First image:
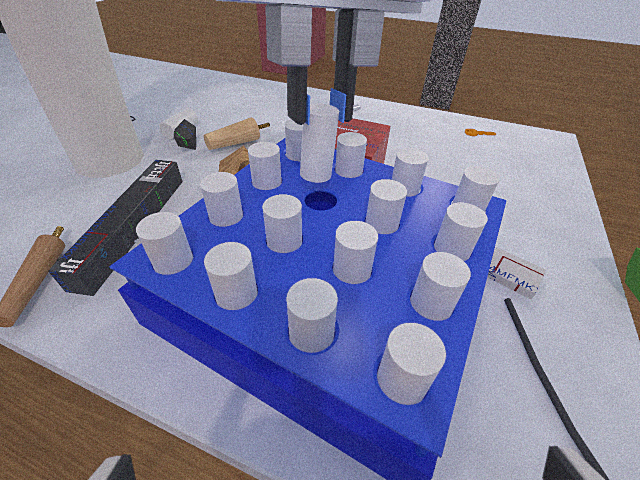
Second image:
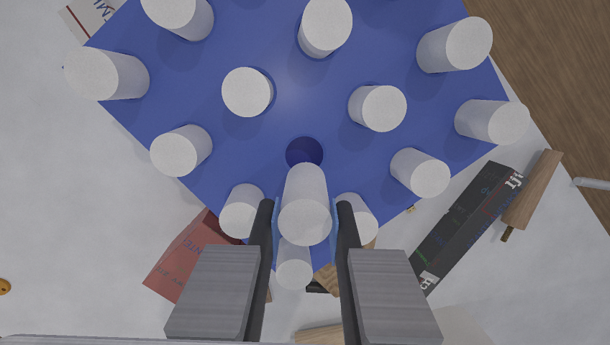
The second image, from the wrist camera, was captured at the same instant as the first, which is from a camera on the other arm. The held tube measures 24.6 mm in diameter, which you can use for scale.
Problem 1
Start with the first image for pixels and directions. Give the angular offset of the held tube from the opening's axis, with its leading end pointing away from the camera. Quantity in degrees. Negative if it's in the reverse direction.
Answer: -4

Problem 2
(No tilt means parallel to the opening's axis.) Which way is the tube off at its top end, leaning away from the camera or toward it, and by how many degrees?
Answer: Away from the camera, 4°

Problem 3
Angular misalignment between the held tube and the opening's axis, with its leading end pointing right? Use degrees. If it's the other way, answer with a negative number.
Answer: -4

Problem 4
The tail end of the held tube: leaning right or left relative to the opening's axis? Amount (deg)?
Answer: Right, 4°
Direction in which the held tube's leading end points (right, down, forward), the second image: [0.02, -0.36, 0.93]
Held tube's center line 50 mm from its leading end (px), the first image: (321, 111)
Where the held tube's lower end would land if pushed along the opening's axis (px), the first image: (315, 190)
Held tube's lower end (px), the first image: (315, 175)

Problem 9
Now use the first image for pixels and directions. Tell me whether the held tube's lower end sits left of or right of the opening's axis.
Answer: Left

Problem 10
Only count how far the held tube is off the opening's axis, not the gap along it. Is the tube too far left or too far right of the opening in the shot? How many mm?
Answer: Left, 4.6 mm
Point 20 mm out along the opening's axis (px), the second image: (307, 164)
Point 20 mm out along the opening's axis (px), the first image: (321, 177)
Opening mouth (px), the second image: (304, 155)
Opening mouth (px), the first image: (320, 199)
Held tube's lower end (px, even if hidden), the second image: (305, 180)
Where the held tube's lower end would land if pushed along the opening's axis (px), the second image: (304, 173)

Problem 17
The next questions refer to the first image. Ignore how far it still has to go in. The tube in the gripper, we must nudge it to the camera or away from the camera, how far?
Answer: To the camera, 11.4 mm.

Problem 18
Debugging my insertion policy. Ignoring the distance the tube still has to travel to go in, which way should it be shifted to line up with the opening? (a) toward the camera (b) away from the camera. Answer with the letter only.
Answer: a
